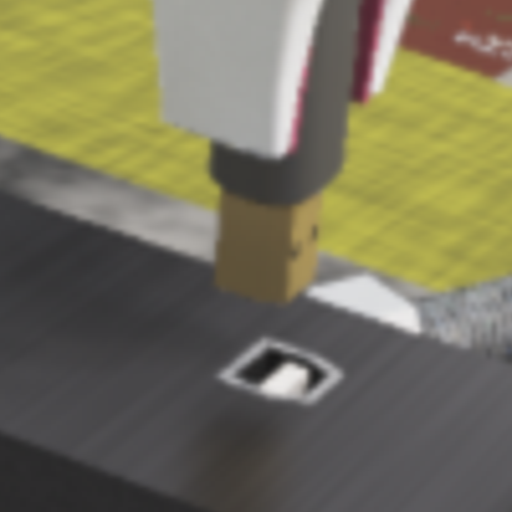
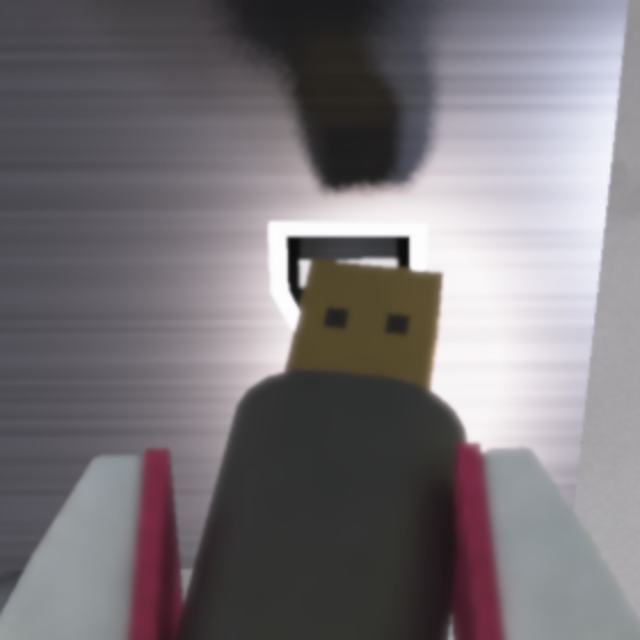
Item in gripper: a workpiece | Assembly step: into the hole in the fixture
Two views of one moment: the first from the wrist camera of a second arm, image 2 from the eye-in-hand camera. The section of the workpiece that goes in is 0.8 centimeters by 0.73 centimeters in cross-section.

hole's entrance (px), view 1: (284, 373)
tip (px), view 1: (267, 280)
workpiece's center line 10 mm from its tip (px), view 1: (274, 190)
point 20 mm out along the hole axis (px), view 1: (312, 184)
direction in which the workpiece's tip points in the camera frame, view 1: [-0.04, 0.80, 0.60]
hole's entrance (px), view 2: (348, 280)
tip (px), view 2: (375, 310)
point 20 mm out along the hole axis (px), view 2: (348, 491)
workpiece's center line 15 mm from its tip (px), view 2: (344, 478)
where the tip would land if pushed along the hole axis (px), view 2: (374, 233)
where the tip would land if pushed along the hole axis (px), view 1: (257, 354)
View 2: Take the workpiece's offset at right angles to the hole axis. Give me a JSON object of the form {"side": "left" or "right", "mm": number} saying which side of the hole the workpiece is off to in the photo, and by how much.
{"side": "right", "mm": 2}
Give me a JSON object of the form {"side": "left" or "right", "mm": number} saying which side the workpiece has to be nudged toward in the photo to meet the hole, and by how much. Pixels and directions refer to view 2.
{"side": "left", "mm": 2}
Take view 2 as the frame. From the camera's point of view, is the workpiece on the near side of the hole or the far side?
The near side.
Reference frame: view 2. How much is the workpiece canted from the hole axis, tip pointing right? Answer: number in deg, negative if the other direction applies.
+7
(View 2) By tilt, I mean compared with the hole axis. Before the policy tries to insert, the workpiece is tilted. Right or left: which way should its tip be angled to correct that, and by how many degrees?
Left, 7 degrees
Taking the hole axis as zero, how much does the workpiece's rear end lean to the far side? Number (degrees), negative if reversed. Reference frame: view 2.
0
